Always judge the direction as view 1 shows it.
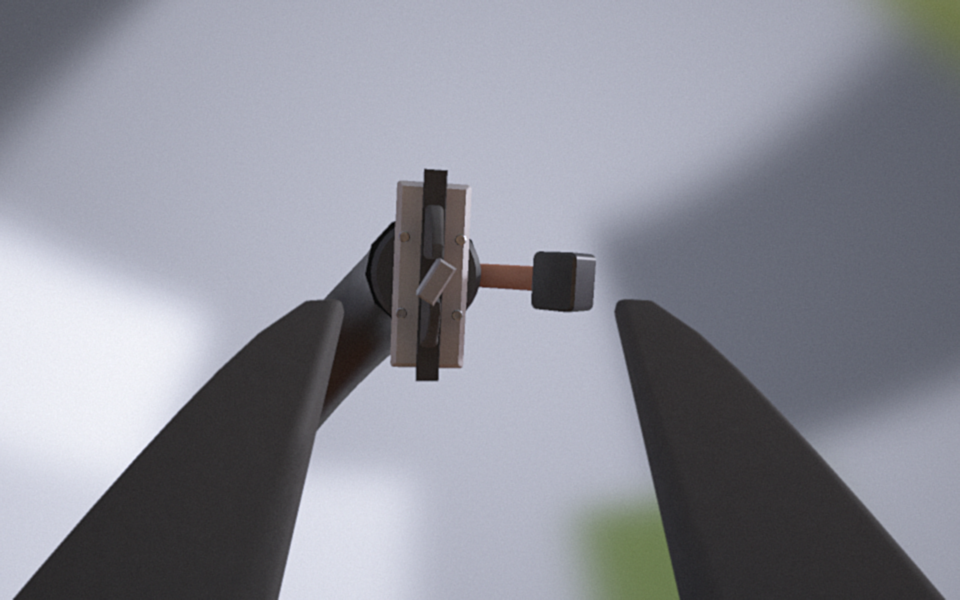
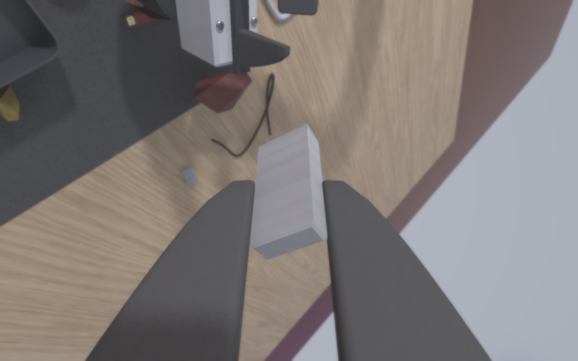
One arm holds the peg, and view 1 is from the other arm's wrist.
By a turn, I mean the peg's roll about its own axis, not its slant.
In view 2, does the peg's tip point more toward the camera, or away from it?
Away
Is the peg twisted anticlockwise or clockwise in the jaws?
Clockwise
